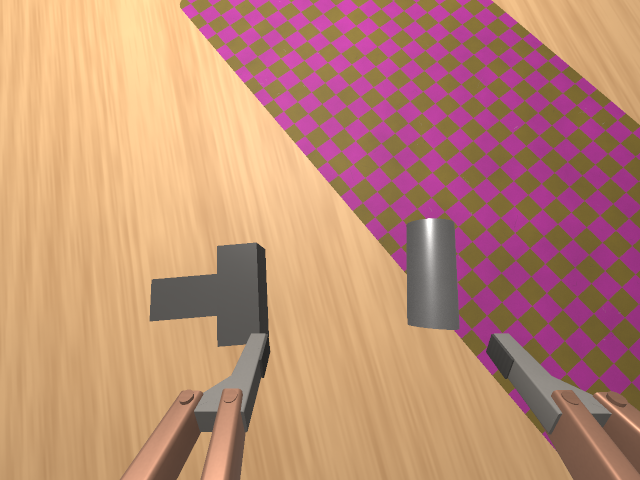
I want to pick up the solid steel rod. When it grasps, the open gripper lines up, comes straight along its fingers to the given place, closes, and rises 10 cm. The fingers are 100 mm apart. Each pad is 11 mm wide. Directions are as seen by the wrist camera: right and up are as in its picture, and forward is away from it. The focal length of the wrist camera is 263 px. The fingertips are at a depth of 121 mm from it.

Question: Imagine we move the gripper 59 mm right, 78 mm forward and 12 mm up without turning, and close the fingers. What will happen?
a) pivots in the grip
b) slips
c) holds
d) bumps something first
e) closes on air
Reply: c

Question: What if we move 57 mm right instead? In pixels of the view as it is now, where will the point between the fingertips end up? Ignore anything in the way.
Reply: (501, 342)

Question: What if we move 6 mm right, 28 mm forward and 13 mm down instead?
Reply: (378, 347)

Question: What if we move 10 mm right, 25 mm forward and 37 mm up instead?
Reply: (385, 259)

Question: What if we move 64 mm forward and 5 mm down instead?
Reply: (357, 314)

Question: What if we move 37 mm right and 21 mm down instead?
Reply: (457, 388)

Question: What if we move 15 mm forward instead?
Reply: (371, 331)

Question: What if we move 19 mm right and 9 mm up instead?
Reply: (418, 323)
